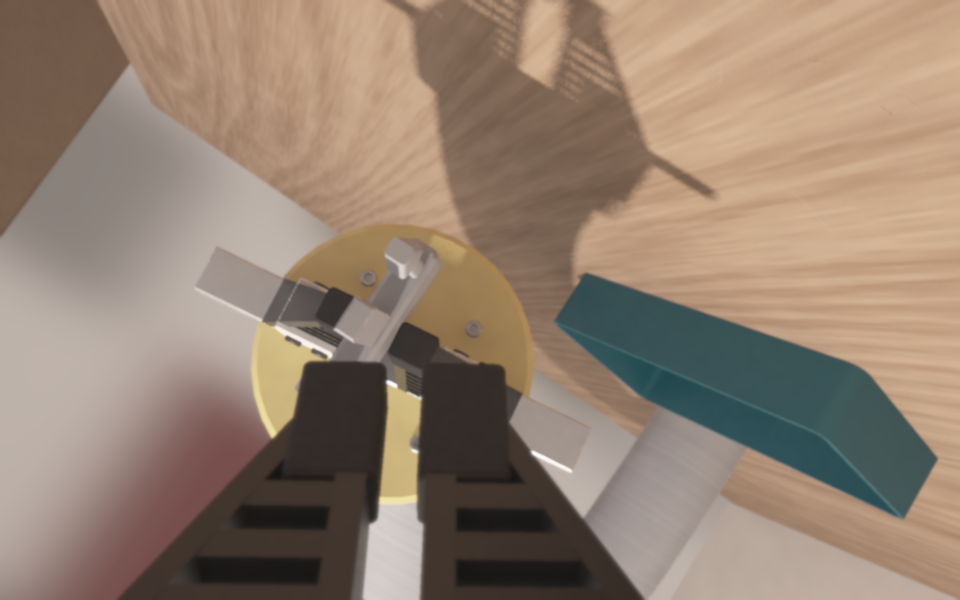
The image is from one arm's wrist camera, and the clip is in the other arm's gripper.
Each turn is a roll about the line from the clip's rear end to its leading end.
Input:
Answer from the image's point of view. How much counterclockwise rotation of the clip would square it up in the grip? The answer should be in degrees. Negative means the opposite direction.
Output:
7
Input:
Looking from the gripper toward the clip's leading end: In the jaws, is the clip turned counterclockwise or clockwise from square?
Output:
Counterclockwise
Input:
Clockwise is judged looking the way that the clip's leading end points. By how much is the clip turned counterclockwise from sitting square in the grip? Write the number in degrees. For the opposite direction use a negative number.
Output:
7
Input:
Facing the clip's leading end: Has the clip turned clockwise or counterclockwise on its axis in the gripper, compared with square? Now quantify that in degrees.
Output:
7° clockwise
